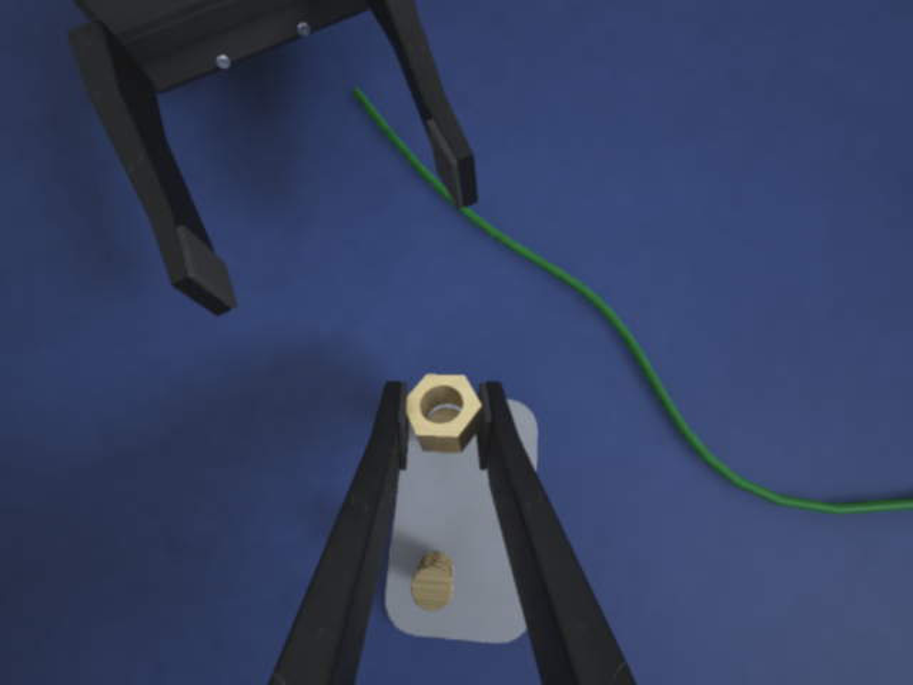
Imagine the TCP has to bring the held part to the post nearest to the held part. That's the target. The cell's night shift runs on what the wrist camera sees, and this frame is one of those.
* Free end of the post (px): [446, 425]
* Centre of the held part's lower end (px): [446, 422]
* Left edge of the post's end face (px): [427, 425]
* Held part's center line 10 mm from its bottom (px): [441, 404]
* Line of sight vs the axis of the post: 8°
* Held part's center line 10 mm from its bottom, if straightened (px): [445, 416]
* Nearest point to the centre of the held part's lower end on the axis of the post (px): [446, 422]
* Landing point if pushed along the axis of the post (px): [446, 425]

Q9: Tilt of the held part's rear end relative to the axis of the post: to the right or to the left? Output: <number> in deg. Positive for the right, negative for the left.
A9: -7

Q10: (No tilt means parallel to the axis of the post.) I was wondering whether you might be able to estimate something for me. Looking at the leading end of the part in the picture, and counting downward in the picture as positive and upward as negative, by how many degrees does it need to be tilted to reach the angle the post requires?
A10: -21°
